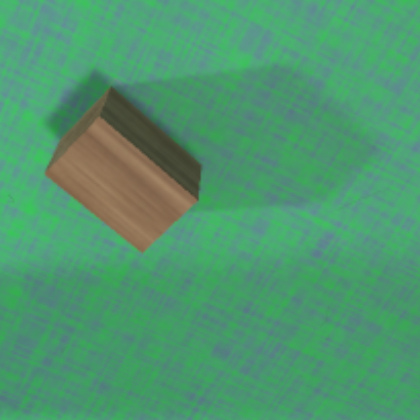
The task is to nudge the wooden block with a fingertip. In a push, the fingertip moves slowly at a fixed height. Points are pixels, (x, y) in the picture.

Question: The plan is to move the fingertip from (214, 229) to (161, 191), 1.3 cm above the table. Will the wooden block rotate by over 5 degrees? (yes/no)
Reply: no
